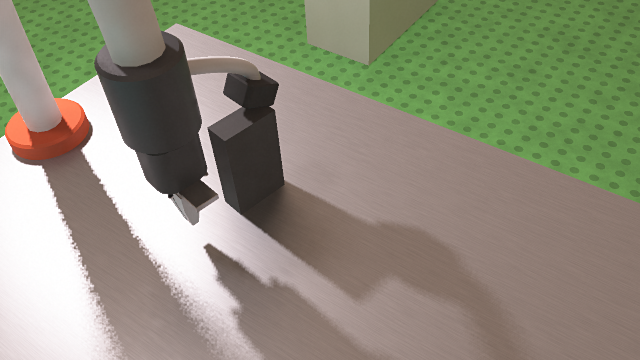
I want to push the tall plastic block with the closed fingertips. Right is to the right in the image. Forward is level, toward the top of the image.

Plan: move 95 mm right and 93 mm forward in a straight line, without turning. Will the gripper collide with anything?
Yes.
